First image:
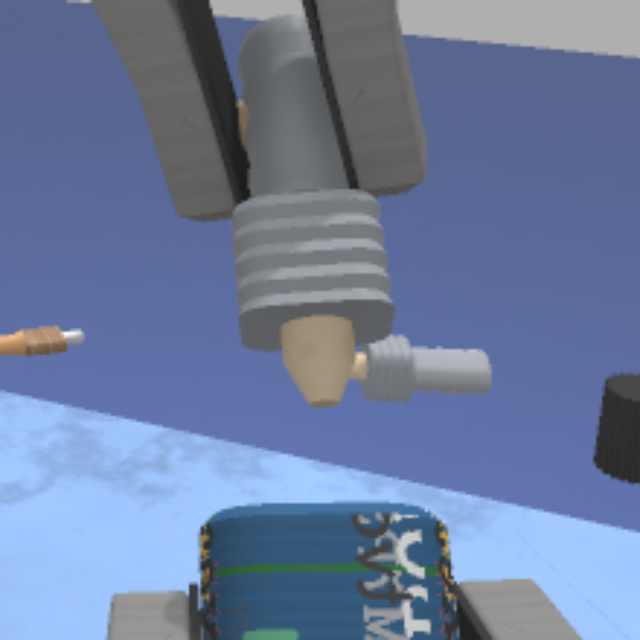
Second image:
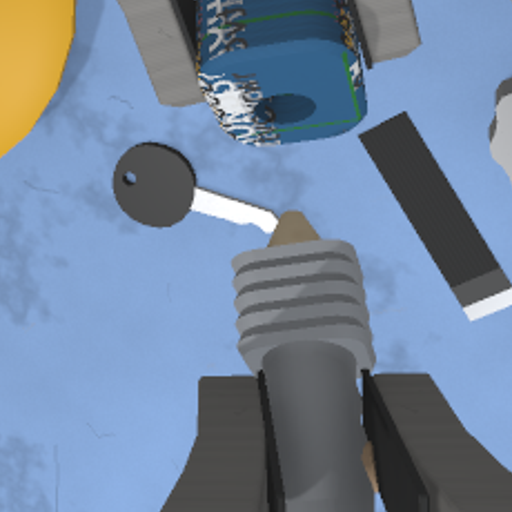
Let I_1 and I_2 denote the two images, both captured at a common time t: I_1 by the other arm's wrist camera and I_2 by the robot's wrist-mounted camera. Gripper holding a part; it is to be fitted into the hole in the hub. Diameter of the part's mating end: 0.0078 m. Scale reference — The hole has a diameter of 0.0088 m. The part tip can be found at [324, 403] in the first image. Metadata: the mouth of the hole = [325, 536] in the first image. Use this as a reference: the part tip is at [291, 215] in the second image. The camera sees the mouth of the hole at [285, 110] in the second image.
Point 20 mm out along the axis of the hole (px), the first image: [311, 338]
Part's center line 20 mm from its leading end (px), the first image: [305, 227]
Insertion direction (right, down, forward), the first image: [-0.02, 0.86, -0.50]
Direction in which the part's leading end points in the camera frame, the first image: [0.02, 0.89, -0.46]
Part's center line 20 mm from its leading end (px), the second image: [308, 357]
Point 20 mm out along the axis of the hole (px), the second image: [296, 240]
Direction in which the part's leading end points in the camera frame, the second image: [-0.02, -0.78, 0.62]
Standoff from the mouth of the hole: 14.3 mm
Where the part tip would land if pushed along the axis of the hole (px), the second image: [284, 126]
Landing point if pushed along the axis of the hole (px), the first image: [334, 545]
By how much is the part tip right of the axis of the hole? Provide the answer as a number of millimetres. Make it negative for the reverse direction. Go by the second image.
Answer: -0.3
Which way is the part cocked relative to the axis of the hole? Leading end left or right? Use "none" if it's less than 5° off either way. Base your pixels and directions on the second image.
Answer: none
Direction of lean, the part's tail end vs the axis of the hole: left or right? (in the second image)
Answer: Right
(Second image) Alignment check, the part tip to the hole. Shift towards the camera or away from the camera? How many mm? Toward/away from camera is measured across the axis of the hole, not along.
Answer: 4.6 mm towards
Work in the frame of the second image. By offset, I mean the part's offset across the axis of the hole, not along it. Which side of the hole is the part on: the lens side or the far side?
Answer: the far side
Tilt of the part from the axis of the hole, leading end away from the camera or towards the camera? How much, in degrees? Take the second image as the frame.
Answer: 3° away
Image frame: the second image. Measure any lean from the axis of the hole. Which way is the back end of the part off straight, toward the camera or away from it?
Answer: Toward the camera, by 3°.
